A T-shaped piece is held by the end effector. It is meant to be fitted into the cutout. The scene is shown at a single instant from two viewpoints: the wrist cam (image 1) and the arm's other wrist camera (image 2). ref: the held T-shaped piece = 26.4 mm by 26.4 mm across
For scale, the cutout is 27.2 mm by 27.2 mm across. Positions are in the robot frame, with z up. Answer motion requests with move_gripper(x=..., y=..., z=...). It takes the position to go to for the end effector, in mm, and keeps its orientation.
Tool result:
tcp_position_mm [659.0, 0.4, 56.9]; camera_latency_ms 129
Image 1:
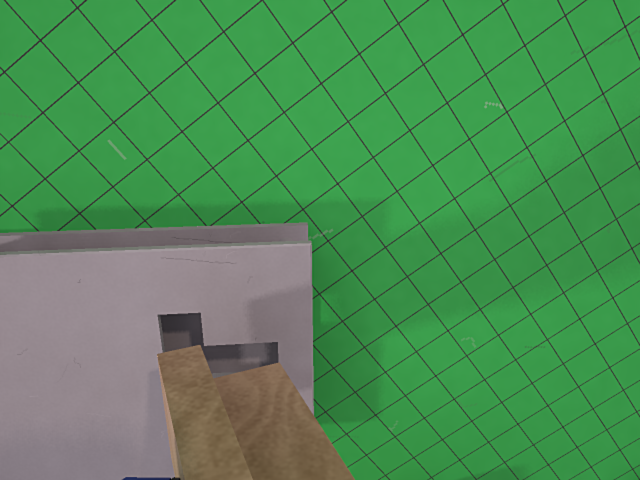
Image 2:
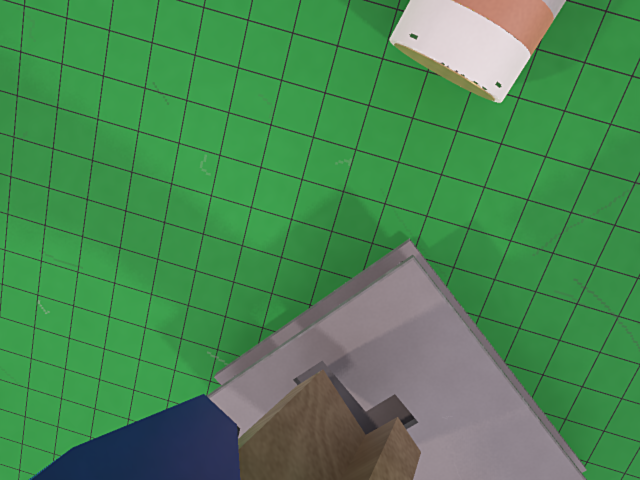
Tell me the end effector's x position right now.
659.0
